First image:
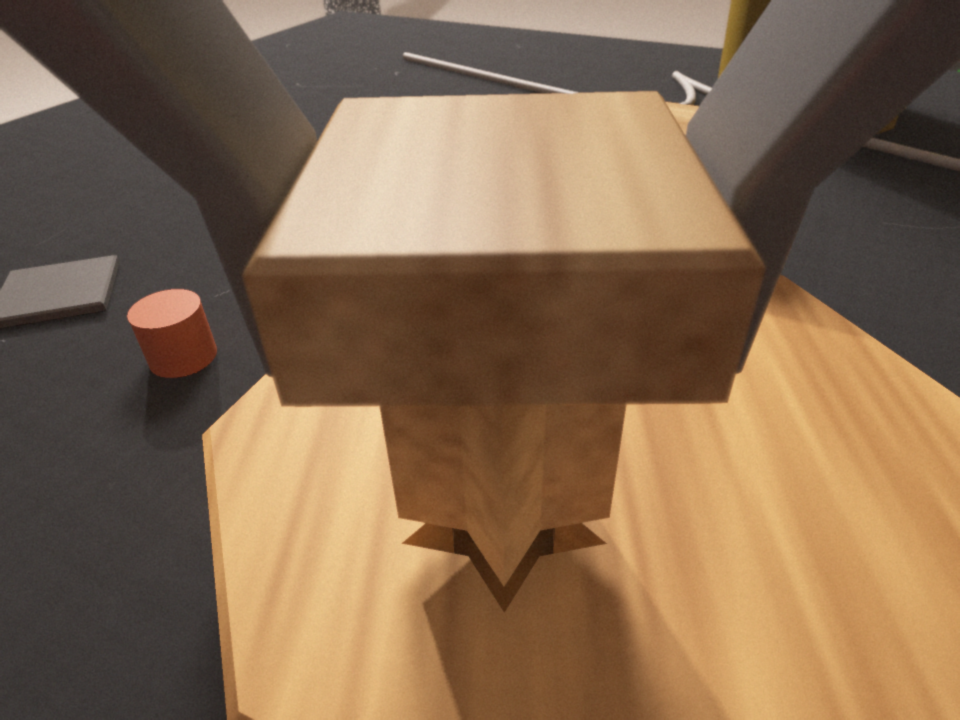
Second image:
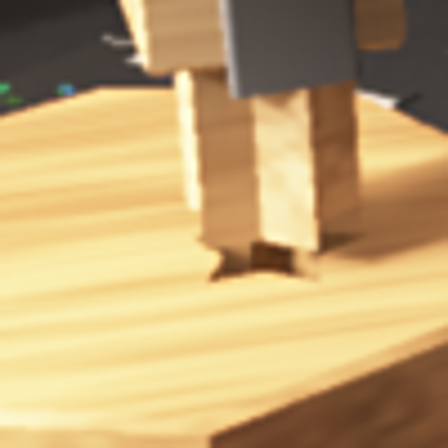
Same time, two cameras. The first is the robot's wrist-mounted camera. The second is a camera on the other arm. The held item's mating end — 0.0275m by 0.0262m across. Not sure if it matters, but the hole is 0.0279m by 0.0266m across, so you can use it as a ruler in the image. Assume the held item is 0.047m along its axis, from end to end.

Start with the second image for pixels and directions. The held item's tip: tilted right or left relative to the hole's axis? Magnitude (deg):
0.1° left
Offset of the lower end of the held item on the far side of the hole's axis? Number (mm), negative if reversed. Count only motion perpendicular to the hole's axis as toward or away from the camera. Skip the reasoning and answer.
0.0
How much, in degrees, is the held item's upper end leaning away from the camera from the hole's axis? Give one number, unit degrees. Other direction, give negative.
-0.1
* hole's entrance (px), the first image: (503, 516)
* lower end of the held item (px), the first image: (503, 491)
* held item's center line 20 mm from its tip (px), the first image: (501, 379)
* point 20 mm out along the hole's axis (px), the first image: (502, 413)
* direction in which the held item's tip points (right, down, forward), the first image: [0.03, 0.78, 0.63]
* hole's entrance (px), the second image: (273, 248)
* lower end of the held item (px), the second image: (270, 217)
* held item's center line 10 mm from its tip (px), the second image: (266, 157)
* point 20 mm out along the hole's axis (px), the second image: (264, 130)
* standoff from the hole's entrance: 5.4 mm
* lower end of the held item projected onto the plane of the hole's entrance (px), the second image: (273, 248)
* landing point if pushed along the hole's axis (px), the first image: (503, 516)
